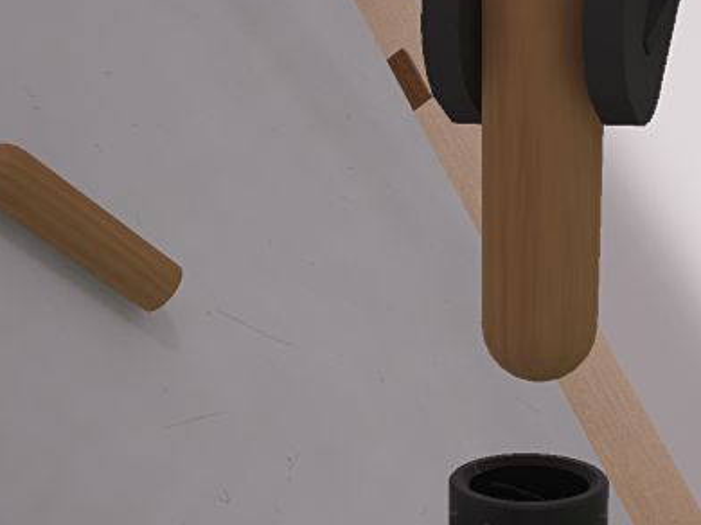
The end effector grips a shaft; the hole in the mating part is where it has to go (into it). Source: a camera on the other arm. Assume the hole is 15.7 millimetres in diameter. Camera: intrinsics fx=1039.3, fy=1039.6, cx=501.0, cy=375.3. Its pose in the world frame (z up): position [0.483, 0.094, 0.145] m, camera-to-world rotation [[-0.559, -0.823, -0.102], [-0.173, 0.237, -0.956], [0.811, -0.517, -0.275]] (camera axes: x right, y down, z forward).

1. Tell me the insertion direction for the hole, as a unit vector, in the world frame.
[-0.82, 0.00, -0.57]
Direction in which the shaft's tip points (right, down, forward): [-0.01, 0.97, 0.25]
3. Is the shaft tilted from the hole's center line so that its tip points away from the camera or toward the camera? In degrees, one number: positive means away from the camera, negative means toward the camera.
0
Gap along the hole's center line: 12.0 mm
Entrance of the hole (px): (528, 477)
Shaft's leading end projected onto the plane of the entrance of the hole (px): (537, 467)
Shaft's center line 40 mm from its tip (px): (543, 57)
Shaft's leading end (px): (538, 379)
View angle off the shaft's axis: 76°
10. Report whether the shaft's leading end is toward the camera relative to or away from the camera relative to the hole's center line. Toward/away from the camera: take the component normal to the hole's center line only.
Away
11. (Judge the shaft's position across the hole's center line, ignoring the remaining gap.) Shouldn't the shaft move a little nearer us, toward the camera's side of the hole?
Yes
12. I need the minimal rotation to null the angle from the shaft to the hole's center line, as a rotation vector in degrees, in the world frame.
[0, 0, 0]
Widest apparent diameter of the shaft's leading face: 23 px
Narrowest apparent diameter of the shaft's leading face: 6 px
